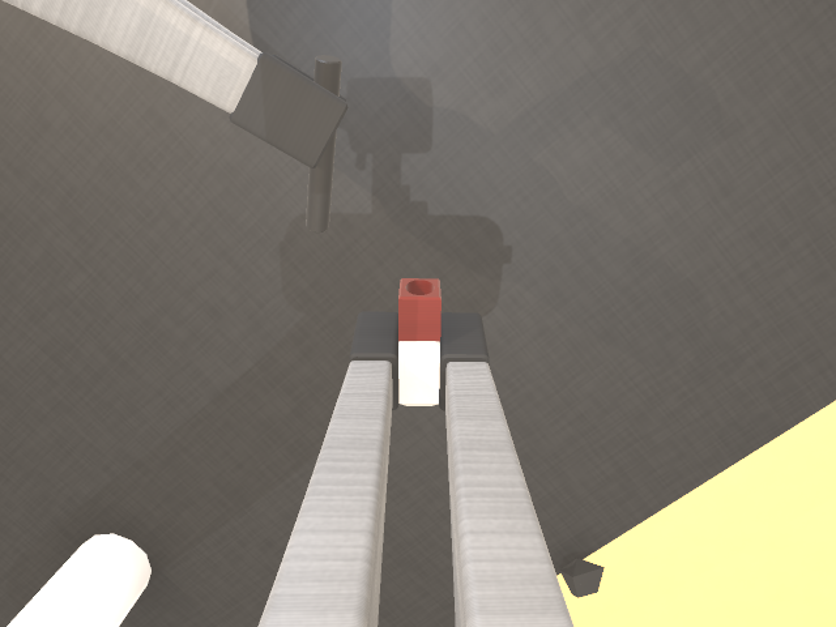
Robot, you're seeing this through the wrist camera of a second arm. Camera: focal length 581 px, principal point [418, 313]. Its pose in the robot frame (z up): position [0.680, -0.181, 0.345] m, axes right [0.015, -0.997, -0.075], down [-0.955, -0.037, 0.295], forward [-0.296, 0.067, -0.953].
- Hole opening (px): [420, 287]
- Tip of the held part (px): [317, 226]
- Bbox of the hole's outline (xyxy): [405, 279, 434, 295]
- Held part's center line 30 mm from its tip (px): [326, 84]
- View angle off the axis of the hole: 70°
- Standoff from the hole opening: 6.4 mm
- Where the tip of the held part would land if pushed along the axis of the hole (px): [319, 253]
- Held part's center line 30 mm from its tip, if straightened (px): [308, 80]
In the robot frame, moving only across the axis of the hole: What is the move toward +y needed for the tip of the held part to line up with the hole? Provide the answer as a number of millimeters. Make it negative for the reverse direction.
-24.3
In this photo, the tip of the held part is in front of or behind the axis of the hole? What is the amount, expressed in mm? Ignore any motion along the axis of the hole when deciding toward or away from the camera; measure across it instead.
Behind, 23.5 mm
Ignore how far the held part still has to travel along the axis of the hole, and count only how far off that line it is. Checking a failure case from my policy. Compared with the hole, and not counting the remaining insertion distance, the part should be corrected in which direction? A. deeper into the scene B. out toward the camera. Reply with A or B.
B
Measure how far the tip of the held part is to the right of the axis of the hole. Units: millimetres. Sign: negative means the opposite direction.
-20.7
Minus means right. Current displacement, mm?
20.7 mm
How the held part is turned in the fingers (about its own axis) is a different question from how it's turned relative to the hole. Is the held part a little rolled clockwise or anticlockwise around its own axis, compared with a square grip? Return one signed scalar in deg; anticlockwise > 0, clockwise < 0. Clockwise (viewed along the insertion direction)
+1
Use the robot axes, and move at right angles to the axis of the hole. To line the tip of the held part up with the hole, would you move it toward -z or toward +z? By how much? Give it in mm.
+z, 19.6 mm
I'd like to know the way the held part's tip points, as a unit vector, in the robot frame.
[-0.96, 0.15, -0.22]
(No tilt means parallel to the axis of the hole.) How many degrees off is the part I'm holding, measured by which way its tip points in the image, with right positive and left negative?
-7°
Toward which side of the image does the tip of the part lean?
Left
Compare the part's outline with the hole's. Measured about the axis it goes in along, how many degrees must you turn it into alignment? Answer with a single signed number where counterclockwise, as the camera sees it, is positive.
-8 degrees
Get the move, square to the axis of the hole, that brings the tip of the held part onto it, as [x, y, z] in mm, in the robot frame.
[-1.9, -24.3, 19.6]
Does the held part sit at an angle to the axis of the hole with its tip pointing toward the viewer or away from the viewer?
Away
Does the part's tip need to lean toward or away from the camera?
It needs to lean toward the camera.
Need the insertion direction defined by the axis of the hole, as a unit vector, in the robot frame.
[-1.00, 0.00, -0.10]
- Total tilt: 11°
